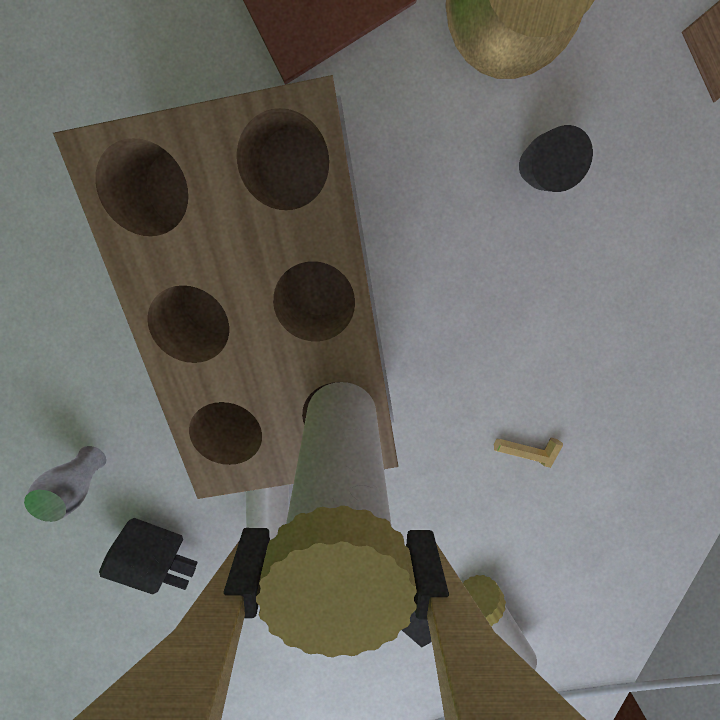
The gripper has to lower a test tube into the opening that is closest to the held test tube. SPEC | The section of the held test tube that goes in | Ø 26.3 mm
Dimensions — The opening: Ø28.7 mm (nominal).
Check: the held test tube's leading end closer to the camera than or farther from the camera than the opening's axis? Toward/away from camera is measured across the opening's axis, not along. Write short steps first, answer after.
Leading end at (341,412), opening at (339,415)
Gap along the axis ≈ 2.1 mm
Pushed straight in, it lands at (341,409)
Its miss has a component of 6.0 px closer to the camera
Scale that way ≈ 2.27 px/mm
Offset = 6.0 / 2.27 = 2.6 mm
Answer: Closer
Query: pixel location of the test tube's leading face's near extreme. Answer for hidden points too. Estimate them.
(342,384)
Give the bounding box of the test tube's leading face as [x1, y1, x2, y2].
[311, 384, 372, 438]
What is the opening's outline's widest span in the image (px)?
73 px
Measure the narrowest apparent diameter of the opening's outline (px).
64 px
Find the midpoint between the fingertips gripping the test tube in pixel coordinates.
(338,540)
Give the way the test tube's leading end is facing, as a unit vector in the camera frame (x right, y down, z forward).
[-0.02, -0.37, 0.93]
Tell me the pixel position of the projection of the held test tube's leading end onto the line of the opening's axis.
(338,418)
